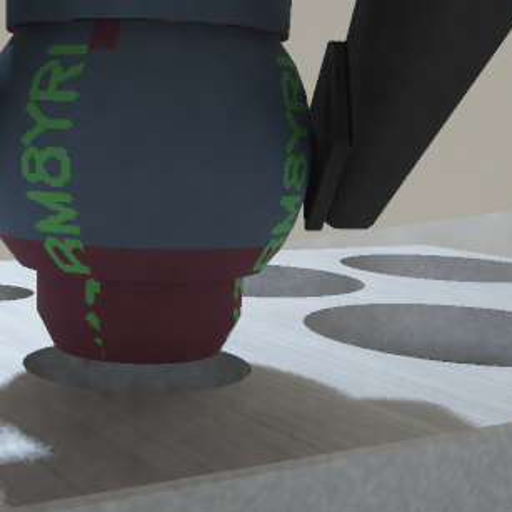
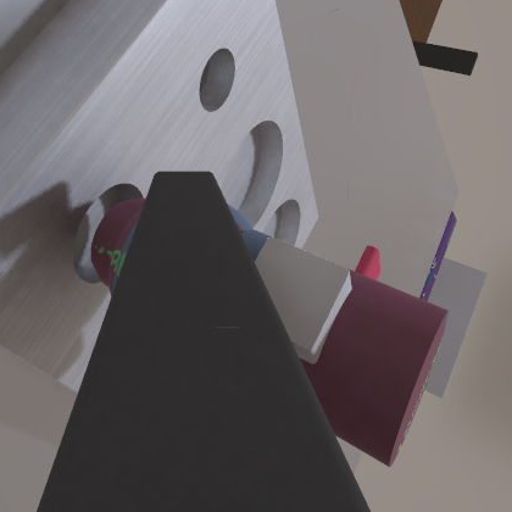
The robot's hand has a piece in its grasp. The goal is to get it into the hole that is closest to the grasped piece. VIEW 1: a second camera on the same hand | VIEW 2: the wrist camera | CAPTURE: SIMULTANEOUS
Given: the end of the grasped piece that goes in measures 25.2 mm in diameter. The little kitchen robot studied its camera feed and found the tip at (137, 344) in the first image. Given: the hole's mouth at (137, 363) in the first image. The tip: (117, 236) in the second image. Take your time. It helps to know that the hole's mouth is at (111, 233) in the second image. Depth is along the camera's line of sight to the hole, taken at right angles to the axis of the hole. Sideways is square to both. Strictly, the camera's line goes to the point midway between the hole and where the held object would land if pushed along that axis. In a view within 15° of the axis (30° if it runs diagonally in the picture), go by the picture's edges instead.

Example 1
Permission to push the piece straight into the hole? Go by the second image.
Yes. It's lined up and straight, so push it straight in.
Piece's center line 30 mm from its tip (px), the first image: (145, 87)
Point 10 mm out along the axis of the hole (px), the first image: (139, 283)
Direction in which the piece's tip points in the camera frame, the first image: [-0.03, 0.95, 0.32]
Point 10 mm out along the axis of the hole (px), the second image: (139, 247)
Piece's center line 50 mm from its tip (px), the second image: (287, 320)
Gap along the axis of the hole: 2.3 mm
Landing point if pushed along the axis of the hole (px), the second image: (111, 233)
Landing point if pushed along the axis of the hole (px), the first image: (137, 363)
